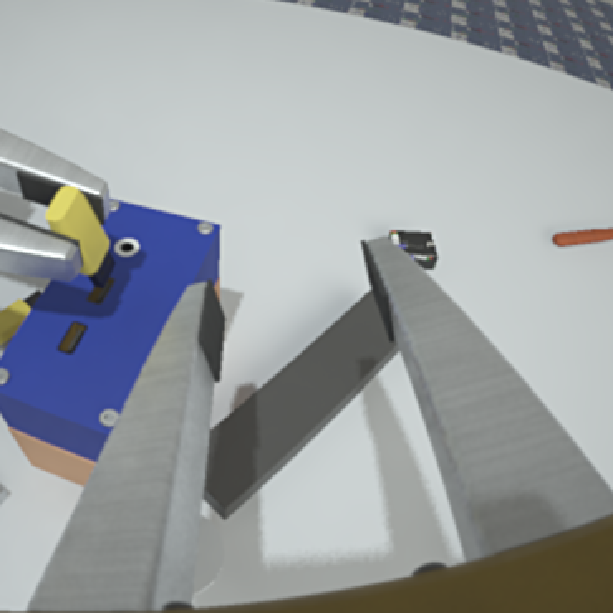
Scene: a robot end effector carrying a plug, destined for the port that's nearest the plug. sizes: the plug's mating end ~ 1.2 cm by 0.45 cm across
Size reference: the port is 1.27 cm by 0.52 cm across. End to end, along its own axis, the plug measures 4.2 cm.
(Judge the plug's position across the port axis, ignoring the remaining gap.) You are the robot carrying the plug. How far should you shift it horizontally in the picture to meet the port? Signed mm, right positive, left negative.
-3 mm

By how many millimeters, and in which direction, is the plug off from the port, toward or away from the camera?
5 mm toward the camera

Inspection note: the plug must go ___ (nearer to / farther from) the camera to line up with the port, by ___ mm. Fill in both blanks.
Farther from, 5 mm

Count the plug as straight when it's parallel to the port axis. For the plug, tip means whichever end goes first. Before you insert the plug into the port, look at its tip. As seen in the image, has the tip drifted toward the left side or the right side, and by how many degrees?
The right side, 13 degrees

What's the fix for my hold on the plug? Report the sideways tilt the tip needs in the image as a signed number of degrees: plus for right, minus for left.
-13°

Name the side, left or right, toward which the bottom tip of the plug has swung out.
right

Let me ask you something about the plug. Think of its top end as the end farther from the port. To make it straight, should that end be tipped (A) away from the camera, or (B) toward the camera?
A
